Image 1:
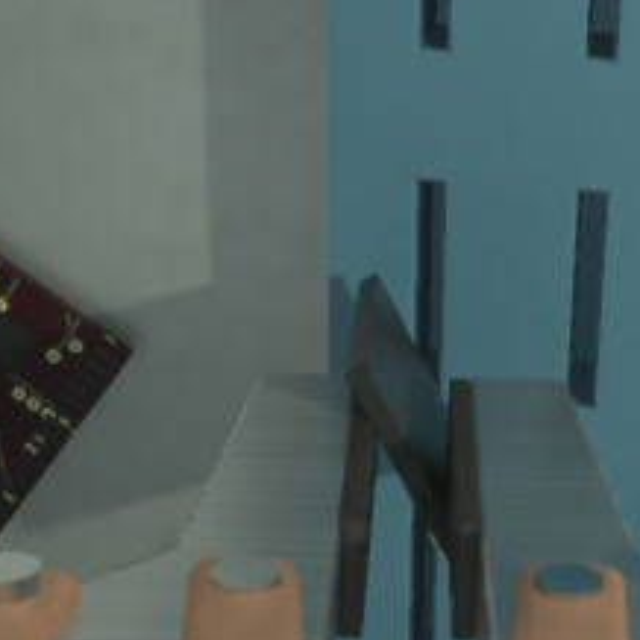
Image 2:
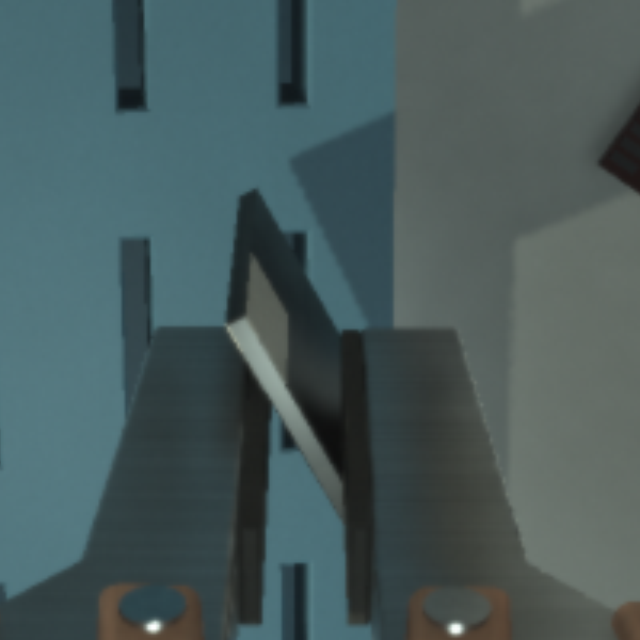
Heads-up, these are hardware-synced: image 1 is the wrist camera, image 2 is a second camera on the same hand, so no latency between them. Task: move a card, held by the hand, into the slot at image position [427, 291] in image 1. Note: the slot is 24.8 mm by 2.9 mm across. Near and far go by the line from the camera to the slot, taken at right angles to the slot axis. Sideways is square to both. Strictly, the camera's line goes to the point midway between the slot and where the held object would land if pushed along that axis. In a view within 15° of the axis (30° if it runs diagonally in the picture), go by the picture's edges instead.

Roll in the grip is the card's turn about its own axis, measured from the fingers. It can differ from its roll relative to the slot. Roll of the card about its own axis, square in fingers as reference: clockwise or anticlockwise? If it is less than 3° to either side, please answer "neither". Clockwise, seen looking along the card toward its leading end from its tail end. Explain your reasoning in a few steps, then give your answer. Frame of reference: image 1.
Across its leading end, its midline runs from (410, 377) to (427, 369)
Square in the fingers, that would run from (409, 373) to (428, 373)
So it's rolled about 28° anticlockwise
=> Anticlockwise

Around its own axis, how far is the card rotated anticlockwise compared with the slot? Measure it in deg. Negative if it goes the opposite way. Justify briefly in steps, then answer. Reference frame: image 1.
Across its leading end, its midline runs from (410, 377) to (427, 369)
Matched to the slot, that would run from (409, 373) to (428, 373)
So it's rolled about 28° anticlockwise
=> 28

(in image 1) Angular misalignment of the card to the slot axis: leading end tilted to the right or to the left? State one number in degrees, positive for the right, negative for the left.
-6

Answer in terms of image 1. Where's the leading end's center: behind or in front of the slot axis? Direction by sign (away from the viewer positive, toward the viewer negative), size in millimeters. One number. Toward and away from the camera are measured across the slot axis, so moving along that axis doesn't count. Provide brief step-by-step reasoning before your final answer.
Image 1: leading end at (419, 373), slot at (427, 291)
Image 2: leading end at (301, 285), slot at (295, 342)
Let g be the gap along the axis, d the offset away from image 1's camera, and s the offset to the right in image 1
s ≈ 2.4 mm
In image 1 it looks 8.4 mm out along the axis: 0.4 g + 0.92 d - 0.02 s = 8.4
In image 2 it looks -5.3 mm out along the axis: 0.34 g - 0.71 d - 0.62 s = -5.3
Solving: g = 4.2 mm, d = 7.4 mm
=> 7.4

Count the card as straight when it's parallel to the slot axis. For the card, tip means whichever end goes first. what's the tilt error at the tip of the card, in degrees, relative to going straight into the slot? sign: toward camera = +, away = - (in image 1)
-9°

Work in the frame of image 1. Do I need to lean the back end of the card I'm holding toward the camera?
No.
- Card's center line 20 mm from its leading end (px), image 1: (417, 438)
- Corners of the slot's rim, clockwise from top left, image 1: (415, 181), (443, 183), (437, 396), (412, 394)
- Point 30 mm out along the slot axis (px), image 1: (376, 413)
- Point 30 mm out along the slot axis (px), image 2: (340, 443)
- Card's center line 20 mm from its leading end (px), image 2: (300, 369)
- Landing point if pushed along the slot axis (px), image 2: (295, 274)
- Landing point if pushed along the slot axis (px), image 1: (425, 357)
